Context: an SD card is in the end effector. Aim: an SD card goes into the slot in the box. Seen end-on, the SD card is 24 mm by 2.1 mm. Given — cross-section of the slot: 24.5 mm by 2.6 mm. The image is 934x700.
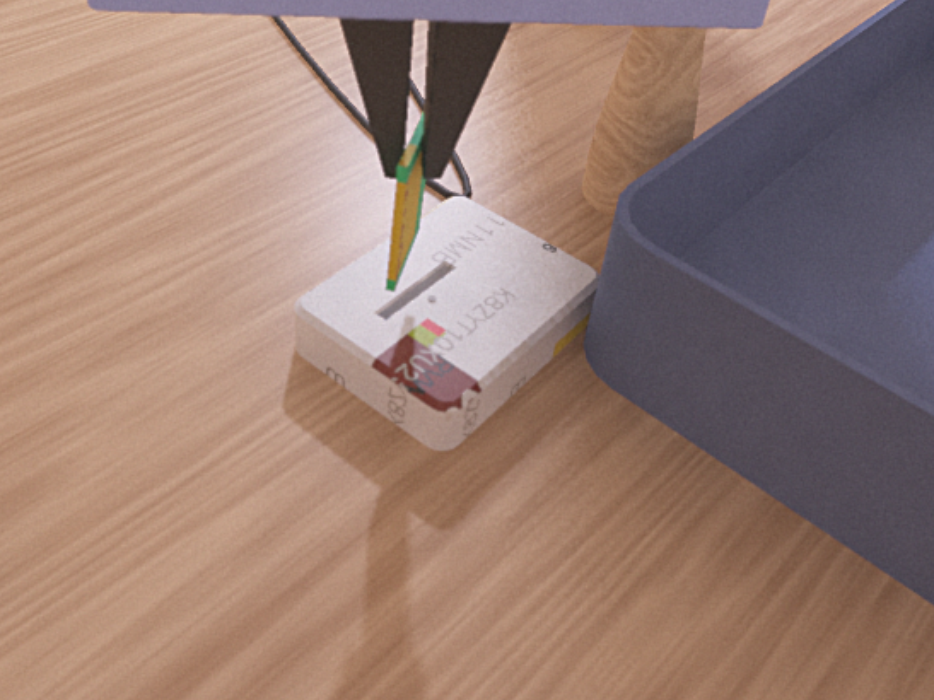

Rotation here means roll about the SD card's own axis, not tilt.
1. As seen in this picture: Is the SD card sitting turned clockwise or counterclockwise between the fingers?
Clockwise

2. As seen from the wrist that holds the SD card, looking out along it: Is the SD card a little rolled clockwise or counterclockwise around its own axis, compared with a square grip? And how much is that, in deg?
Clockwise, 16 degrees

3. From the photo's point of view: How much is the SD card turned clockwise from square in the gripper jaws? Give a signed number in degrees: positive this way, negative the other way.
16

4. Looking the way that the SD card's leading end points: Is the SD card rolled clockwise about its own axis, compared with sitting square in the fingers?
Yes
